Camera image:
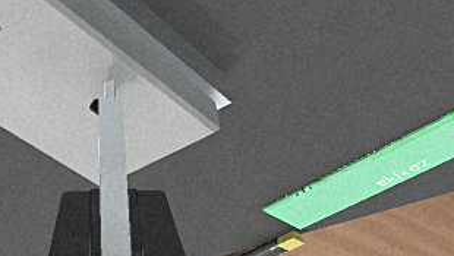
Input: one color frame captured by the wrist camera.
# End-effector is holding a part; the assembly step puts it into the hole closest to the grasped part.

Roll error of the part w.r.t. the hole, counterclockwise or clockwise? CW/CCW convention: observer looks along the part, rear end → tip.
Clockwise

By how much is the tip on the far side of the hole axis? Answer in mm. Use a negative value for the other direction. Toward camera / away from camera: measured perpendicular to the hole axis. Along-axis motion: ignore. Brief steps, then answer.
Tip at (109, 91), hole at (104, 111)
Gap along the axis ≈ 2.0 mm
Pushed straight in, it lands at (109, 83)
Its miss has a component of 27.7 px closer to the camera
Scale that way ≈ 3.15 px/mm
Offset = 27.7 / 3.15 = 8.8 mm
Final answer: -8.8

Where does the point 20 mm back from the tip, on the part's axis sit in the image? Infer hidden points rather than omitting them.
(112, 180)

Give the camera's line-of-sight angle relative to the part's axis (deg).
50

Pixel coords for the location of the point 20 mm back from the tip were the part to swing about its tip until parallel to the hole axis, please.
(113, 181)
